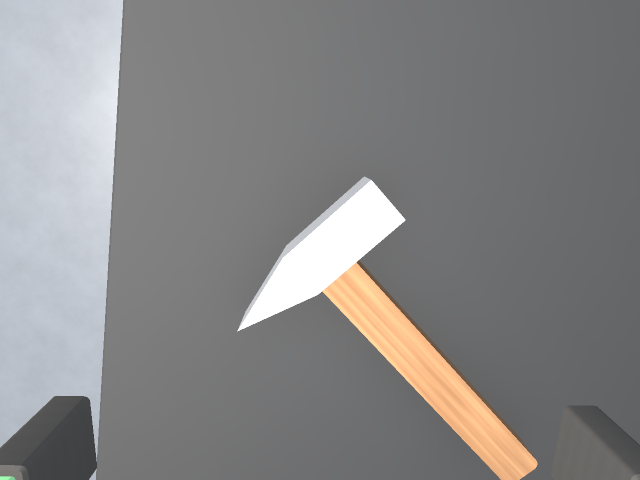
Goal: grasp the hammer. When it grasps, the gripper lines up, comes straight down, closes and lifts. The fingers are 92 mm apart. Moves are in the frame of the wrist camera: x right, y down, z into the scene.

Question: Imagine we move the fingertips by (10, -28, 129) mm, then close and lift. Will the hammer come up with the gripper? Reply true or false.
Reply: true

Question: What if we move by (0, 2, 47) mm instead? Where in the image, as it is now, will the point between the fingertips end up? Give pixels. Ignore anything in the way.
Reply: (325, 370)
